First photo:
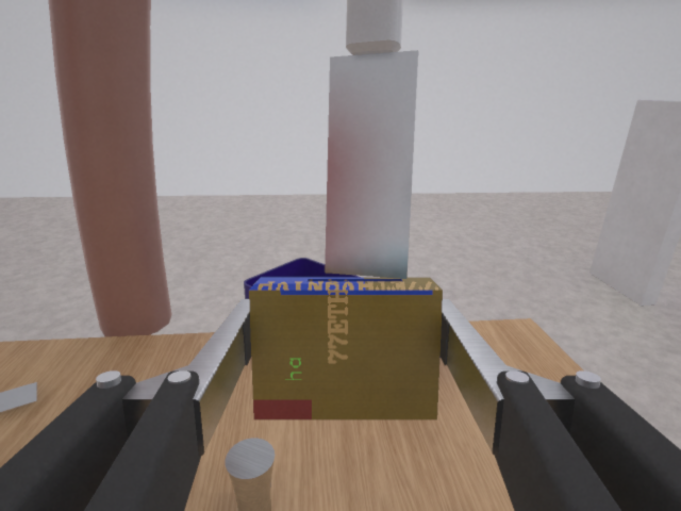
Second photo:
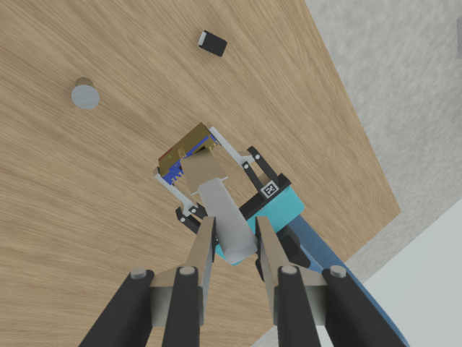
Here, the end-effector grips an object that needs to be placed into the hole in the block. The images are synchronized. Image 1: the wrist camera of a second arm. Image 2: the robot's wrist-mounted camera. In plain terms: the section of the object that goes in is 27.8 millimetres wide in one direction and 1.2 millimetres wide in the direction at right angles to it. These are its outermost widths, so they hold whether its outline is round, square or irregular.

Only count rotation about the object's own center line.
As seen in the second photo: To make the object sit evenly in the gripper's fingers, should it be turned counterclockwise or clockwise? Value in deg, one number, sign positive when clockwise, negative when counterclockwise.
+21
